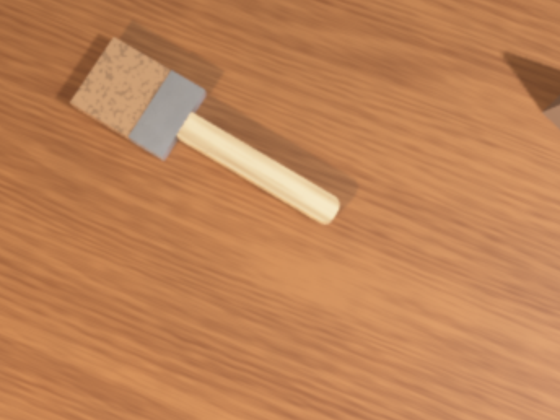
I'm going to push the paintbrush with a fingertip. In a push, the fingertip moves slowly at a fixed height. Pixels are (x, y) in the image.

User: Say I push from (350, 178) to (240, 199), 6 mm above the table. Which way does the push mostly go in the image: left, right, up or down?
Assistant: left

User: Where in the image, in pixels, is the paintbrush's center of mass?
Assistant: (184, 125)

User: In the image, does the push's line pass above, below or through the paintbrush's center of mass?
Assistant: Below it

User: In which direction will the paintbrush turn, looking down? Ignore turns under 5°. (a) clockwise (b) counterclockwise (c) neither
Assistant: a
